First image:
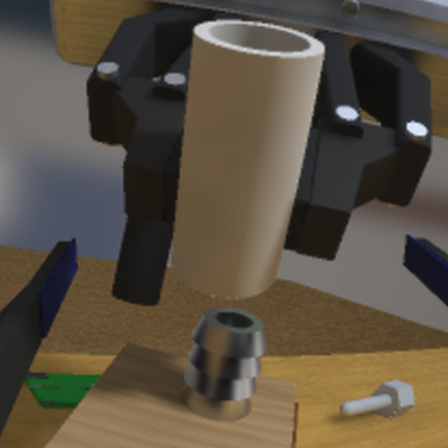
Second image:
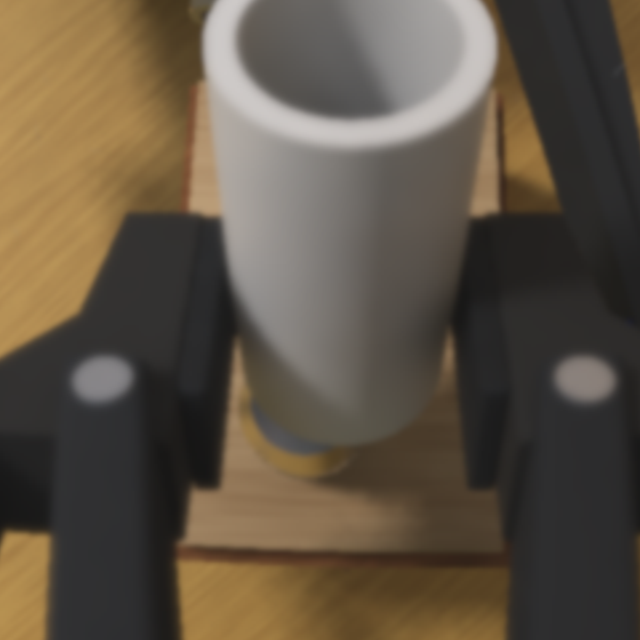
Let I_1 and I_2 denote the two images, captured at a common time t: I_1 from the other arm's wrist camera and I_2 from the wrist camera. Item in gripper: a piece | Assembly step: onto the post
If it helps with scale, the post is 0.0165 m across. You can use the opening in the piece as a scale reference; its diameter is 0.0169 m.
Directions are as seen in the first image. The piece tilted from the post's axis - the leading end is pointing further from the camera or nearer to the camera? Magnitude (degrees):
Further, 19.8°

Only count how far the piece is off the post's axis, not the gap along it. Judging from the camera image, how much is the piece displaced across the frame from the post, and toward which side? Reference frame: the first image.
4 mm toward the left

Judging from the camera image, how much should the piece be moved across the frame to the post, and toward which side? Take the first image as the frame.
4 mm toward the right

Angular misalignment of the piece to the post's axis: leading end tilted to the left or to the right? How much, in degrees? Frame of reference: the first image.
Right, 0.8°

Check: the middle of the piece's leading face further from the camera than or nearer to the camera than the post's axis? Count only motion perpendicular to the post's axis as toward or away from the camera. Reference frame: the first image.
Nearer

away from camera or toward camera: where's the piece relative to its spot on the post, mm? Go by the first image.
toward camera, 3 mm
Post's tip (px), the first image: (234, 319)
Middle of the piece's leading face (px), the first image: (224, 264)
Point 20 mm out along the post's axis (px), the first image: (252, 230)
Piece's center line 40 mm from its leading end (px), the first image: (254, 74)
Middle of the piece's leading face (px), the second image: (342, 356)
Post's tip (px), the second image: (304, 401)
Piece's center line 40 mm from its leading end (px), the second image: (348, 96)
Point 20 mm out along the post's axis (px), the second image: (301, 375)
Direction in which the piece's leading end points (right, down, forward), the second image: [-0.01, 0.67, 0.75]
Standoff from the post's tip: 1.3 cm
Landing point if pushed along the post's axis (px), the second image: (340, 374)
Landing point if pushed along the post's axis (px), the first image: (212, 321)

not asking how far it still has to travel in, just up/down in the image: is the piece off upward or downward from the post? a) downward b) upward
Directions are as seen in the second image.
b
